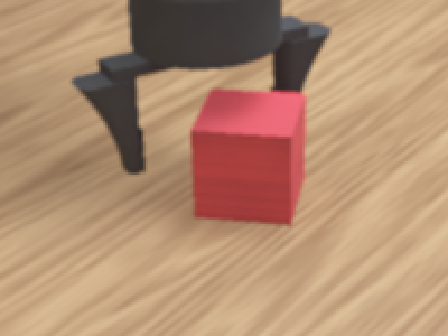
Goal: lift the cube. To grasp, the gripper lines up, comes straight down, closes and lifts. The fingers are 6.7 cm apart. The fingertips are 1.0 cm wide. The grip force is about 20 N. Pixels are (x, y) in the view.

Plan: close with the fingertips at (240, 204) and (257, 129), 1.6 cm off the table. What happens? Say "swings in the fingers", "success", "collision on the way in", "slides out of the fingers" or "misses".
success
